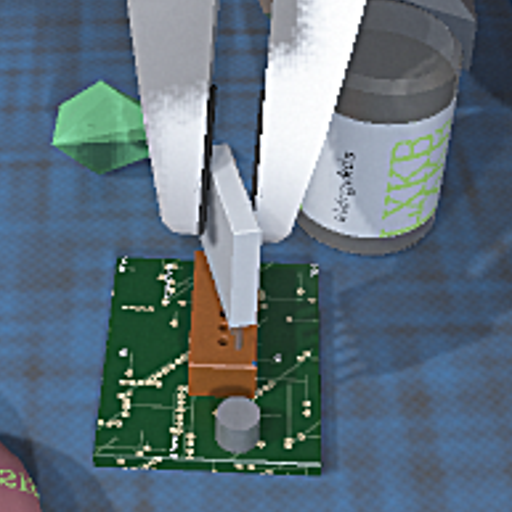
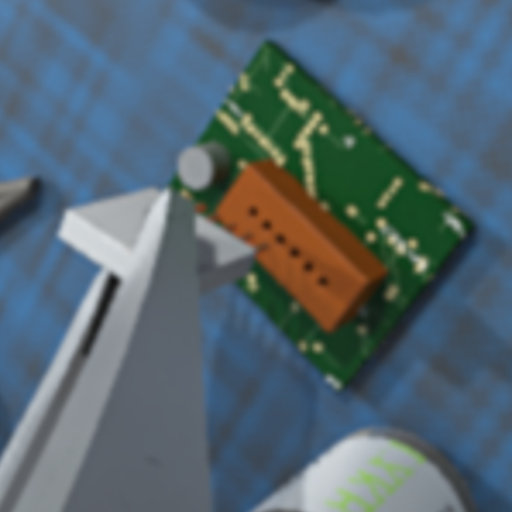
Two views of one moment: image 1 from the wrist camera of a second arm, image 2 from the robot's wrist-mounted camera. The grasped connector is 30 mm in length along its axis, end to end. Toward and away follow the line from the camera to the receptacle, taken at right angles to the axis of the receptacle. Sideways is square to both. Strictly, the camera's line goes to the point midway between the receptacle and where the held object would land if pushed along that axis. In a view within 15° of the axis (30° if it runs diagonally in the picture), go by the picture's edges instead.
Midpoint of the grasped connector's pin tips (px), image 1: (226, 311)
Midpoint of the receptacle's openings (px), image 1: (225, 306)
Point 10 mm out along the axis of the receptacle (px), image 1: (226, 268)
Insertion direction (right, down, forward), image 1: [0.02, 0.63, 0.78]
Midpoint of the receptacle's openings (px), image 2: (287, 247)
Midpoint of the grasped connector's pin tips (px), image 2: (225, 221)
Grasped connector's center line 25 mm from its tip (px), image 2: (135, 252)
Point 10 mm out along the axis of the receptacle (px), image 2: (257, 259)
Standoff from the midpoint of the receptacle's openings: 8.2 mm
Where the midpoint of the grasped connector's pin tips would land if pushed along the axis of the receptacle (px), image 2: (251, 213)
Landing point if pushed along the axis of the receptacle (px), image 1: (225, 342)

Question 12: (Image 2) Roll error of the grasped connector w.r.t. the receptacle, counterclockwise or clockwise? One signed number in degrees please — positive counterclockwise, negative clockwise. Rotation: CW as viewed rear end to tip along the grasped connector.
+15.2

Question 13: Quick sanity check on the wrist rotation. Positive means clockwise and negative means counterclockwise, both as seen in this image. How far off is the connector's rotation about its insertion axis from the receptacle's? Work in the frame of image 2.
-15.2°

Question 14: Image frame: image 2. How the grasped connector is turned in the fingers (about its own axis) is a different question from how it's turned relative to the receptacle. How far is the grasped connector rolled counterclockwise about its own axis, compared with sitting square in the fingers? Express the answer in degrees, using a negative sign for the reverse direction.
+20.1

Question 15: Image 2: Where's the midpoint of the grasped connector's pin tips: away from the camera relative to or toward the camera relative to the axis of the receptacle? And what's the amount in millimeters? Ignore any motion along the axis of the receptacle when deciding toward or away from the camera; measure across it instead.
Away, 4.7 mm

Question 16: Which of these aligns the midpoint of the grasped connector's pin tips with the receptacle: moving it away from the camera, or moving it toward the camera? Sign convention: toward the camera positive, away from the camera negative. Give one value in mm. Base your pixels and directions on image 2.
+4.7

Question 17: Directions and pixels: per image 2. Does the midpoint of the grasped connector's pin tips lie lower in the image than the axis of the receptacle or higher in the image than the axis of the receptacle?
Higher

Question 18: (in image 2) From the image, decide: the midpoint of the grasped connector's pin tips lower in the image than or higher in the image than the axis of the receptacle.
Higher
